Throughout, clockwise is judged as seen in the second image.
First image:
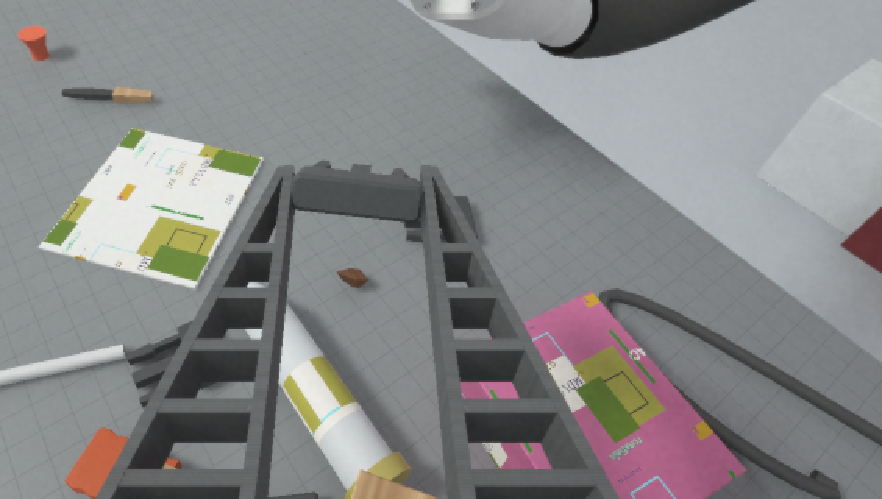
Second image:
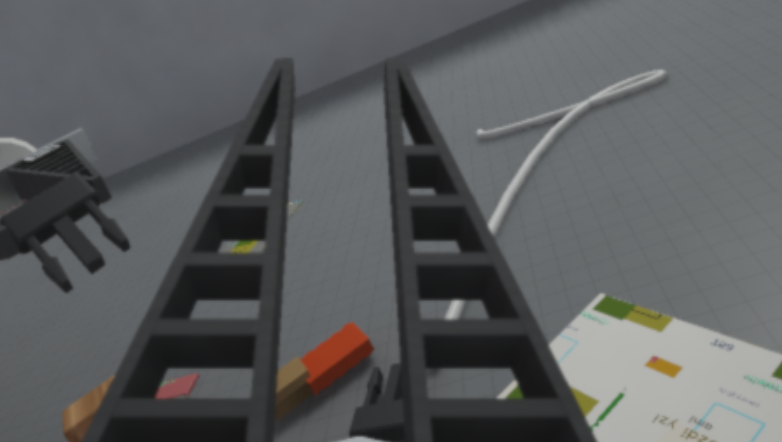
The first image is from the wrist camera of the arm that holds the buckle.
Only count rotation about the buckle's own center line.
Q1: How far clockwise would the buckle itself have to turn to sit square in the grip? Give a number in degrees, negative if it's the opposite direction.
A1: 6

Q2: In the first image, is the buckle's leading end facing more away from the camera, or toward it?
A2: Away
